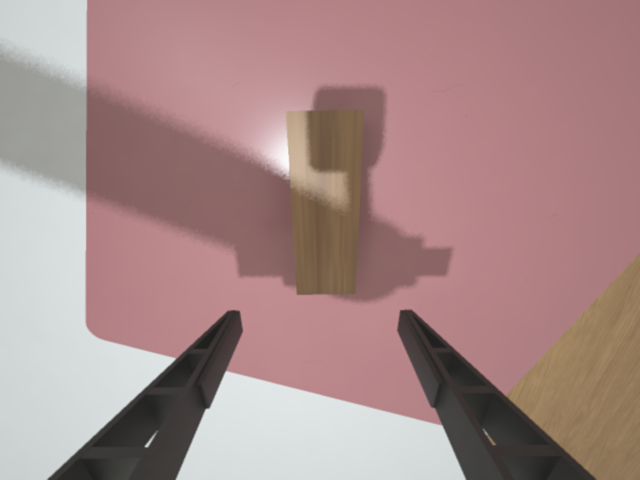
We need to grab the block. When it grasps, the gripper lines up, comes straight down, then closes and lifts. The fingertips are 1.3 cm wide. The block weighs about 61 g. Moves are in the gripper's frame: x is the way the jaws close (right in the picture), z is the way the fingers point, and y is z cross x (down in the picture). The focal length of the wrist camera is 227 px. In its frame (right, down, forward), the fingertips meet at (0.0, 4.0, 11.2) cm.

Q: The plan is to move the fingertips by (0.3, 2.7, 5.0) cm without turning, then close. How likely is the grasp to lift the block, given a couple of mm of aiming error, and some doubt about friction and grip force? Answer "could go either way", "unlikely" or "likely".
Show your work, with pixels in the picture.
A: Open fingertips: (271, 304) and (375, 303)
Their height above the table: 1.6 cm
Way in: clear.
Between the pads: nothing. They close 0.6 cm to the side of it.
Answer: unlikely

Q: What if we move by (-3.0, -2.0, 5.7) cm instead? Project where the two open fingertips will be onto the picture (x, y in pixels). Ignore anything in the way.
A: (221, 241) and (331, 241)

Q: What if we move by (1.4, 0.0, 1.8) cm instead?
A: (277, 299) and (413, 298)

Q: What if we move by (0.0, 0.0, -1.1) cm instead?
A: (233, 338) and (406, 337)

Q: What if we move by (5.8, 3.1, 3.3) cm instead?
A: (349, 324) and (462, 324)
